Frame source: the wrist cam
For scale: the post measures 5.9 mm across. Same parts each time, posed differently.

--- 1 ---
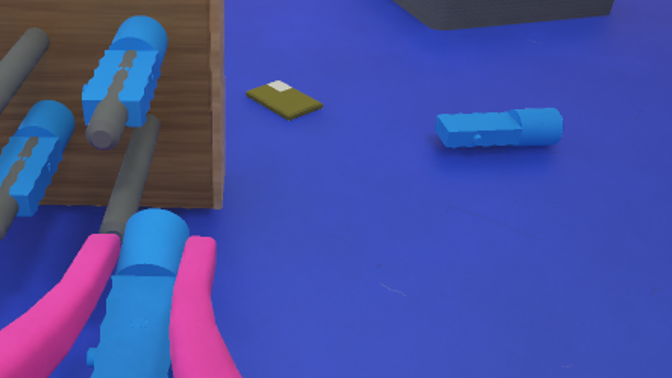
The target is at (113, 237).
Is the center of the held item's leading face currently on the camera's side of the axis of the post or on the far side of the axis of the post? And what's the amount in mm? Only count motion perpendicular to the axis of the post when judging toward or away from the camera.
camera's side, 6.6 mm

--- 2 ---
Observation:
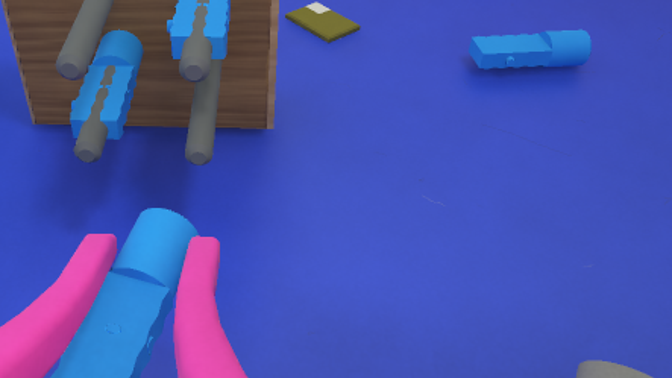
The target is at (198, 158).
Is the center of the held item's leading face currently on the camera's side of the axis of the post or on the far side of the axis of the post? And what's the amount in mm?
camera's side, 4.5 mm

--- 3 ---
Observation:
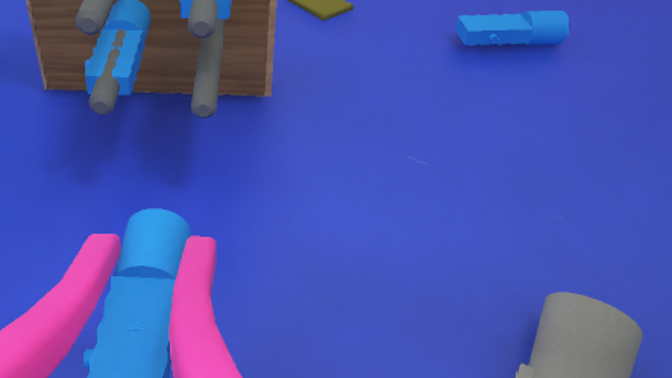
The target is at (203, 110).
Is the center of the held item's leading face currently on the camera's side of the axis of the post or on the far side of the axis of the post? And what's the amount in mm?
camera's side, 3.5 mm
